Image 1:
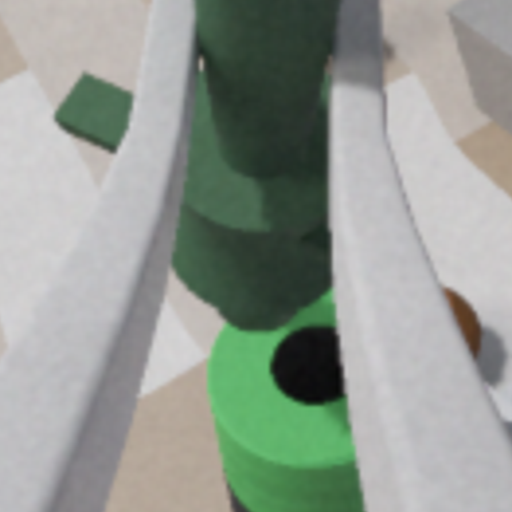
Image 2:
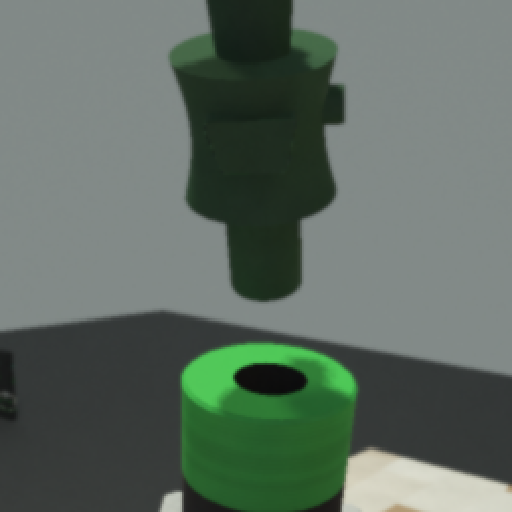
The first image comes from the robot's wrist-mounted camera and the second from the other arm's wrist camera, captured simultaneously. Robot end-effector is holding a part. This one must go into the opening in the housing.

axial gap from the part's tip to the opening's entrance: 9.0 mm
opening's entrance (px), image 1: (317,364)
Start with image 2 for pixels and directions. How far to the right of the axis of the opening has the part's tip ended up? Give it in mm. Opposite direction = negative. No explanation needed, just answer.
-1.0
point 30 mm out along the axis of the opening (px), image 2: (288,71)
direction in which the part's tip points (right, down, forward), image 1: [-0.06, 0.63, 0.77]
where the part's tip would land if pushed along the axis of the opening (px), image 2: (262,361)
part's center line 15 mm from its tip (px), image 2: (258,141)
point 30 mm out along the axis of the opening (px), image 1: (288,121)
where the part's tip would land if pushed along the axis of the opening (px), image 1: (268,357)
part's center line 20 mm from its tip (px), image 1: (262,159)
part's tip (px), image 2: (266,284)
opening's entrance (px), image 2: (270,378)
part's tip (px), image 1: (258,292)
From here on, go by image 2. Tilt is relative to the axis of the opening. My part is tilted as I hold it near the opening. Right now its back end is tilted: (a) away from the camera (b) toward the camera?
b
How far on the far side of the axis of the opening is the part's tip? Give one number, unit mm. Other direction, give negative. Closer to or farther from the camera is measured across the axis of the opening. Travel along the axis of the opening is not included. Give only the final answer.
4.2
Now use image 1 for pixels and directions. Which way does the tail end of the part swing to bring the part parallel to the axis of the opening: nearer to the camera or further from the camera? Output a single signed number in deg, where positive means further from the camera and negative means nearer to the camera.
10
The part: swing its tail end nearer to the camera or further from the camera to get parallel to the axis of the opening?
further
